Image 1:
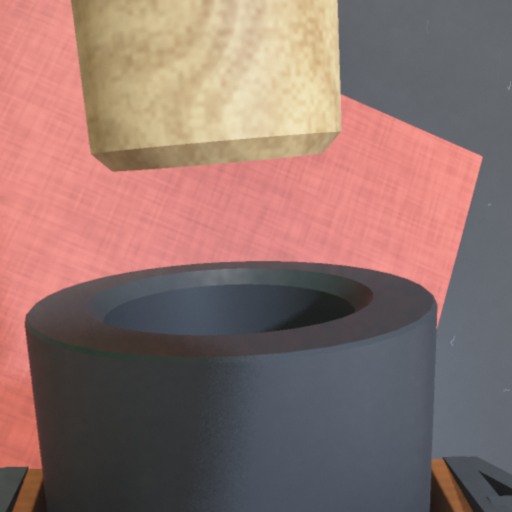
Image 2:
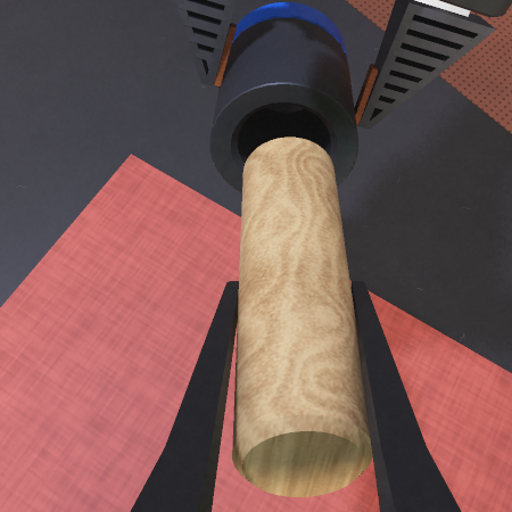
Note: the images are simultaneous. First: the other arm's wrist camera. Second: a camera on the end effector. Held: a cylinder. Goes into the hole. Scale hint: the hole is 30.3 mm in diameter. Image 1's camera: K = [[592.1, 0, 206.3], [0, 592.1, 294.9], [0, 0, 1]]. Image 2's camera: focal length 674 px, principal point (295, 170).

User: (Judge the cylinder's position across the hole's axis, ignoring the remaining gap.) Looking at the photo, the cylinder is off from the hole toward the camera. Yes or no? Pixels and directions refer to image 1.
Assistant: Yes
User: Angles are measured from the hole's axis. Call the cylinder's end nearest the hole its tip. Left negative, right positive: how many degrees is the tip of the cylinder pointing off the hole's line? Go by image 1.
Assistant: 2°
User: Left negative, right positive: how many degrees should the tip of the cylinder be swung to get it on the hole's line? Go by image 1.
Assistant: -2°
